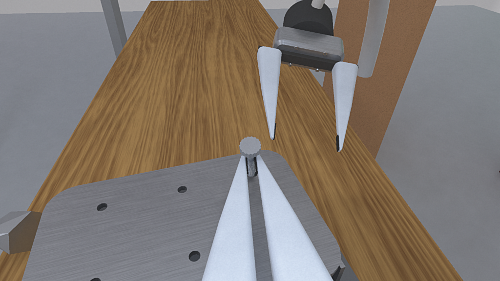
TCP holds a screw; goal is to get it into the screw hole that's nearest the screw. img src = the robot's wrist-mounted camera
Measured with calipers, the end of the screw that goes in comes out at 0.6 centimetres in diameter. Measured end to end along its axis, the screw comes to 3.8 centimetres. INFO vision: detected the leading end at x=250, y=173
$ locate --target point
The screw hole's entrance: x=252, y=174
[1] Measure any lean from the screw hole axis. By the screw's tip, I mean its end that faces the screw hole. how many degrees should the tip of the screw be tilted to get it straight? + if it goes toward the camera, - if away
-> +17°
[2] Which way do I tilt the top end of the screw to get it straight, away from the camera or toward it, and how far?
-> Away from the camera, 17 degrees
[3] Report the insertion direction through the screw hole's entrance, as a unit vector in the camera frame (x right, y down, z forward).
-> [-0.01, 0.79, 0.61]
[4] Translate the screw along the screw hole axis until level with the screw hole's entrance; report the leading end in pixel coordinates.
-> x=250, y=174
